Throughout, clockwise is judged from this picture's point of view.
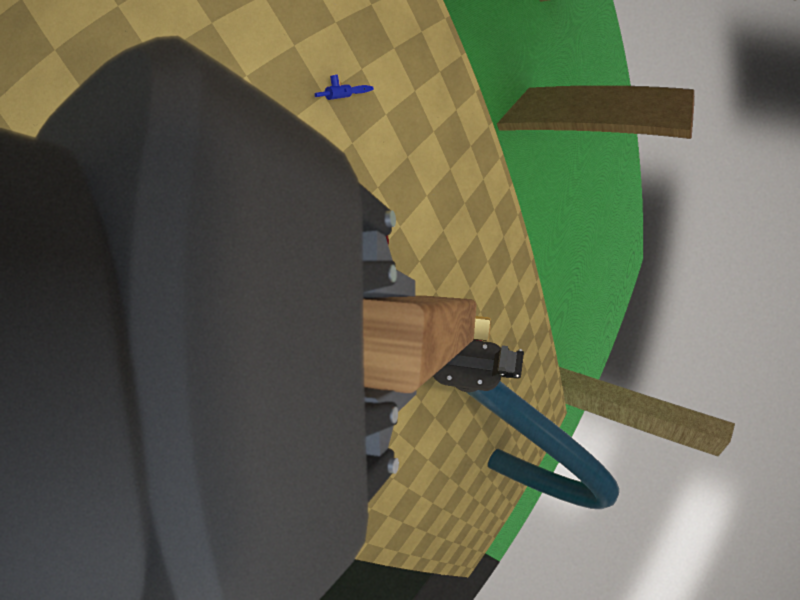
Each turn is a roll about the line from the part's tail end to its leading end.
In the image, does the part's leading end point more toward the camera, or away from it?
Away
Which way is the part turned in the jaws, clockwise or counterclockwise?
Clockwise
